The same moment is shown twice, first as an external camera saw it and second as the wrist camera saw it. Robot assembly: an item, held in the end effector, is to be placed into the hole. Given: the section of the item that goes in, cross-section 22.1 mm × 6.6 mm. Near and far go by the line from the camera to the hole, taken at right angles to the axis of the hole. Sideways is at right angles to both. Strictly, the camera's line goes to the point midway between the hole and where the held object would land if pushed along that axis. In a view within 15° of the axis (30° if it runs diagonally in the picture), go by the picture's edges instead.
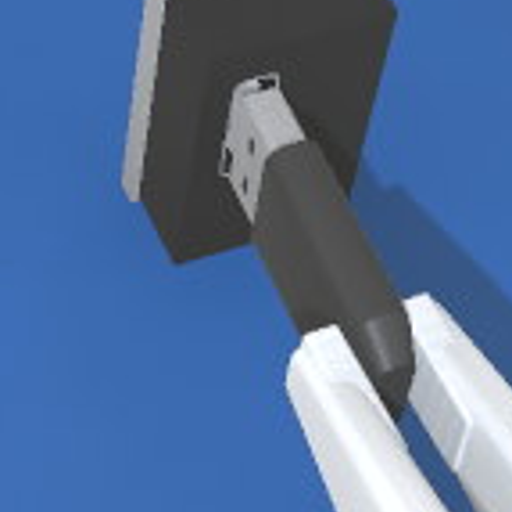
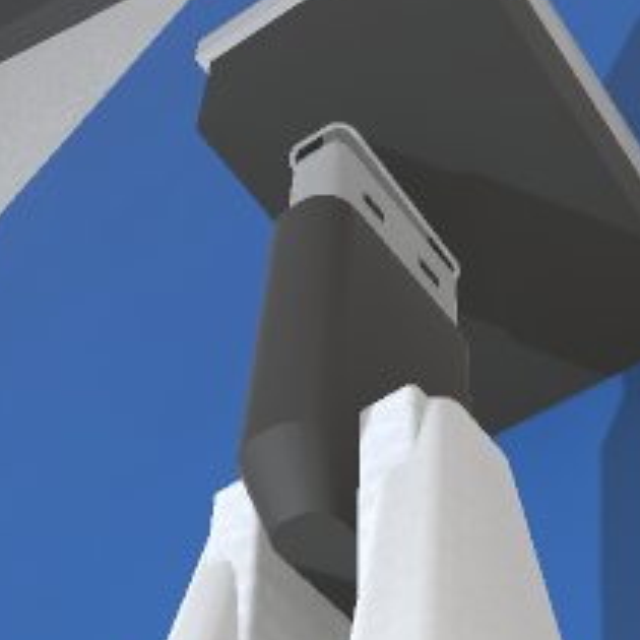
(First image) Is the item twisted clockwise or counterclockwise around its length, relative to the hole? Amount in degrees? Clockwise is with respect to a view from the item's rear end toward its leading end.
1.6° counterclockwise
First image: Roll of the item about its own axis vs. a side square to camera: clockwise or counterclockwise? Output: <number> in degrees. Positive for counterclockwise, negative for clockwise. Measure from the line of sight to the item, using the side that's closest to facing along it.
-22.3
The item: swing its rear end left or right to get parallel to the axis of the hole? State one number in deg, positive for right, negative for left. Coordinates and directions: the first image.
2.2
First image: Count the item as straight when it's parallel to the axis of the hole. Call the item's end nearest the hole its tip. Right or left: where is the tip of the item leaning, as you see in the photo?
right
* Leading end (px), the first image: (254, 134)
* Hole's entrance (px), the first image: (249, 126)
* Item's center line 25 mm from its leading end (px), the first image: (317, 259)
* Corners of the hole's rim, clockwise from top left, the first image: (238, 84), (277, 74), (259, 164), (221, 175)
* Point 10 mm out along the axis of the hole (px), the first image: (275, 173)
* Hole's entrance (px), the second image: (377, 216)
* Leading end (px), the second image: (377, 226)
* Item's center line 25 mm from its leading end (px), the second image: (369, 377)
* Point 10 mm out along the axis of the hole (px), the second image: (376, 268)
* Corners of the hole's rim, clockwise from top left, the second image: (288, 155), (343, 122), (460, 274), (407, 303)
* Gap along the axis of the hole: 1.8 mm
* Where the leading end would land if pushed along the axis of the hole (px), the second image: (377, 217)
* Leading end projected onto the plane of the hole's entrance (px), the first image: (249, 126)
